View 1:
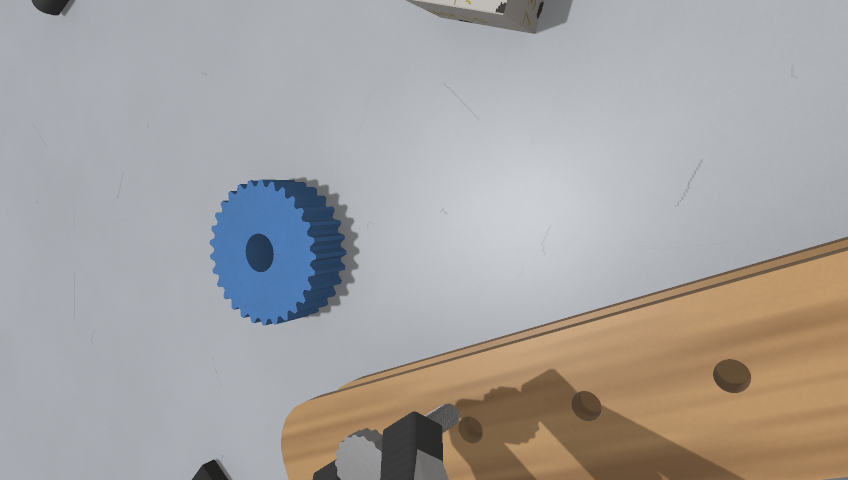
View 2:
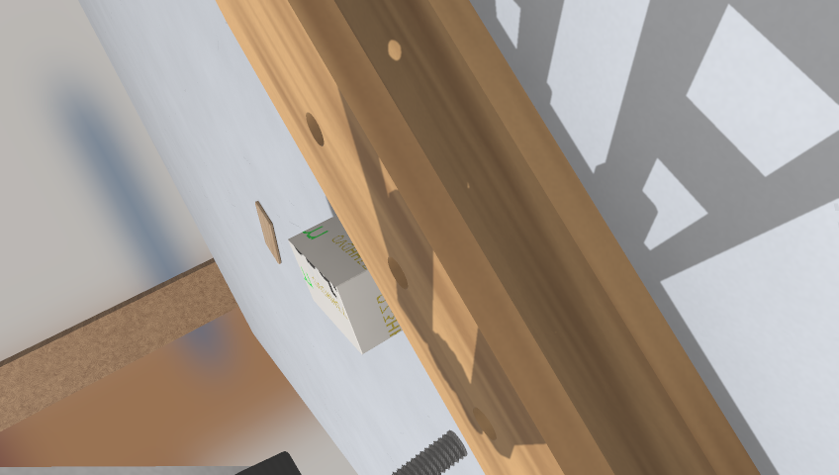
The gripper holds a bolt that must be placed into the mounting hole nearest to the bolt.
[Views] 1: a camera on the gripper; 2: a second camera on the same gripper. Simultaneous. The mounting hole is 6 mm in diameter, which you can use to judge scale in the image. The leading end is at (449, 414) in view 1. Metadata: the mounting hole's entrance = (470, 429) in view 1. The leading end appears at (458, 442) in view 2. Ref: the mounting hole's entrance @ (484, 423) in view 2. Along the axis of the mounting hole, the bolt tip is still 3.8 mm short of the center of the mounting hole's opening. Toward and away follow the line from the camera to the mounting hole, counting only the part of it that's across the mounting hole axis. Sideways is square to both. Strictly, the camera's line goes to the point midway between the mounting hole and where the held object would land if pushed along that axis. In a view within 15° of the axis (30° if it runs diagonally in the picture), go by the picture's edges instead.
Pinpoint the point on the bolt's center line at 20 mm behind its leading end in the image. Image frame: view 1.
(396, 447)
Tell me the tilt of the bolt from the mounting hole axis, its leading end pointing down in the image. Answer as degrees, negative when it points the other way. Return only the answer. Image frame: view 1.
+1
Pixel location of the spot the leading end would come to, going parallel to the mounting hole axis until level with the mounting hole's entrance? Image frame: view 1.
(458, 408)
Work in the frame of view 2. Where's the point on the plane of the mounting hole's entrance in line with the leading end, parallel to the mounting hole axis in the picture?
(477, 429)
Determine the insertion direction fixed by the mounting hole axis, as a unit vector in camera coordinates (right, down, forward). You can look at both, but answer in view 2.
[0.83, -0.45, 0.34]
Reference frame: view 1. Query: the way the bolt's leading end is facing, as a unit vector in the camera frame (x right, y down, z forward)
[0.54, -0.07, 0.84]
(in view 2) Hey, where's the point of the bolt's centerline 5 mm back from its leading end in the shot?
(433, 461)
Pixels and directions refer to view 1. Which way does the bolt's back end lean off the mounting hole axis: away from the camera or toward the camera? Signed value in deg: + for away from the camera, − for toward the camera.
+2
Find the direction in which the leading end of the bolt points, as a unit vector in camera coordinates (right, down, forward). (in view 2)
[0.81, -0.48, 0.34]
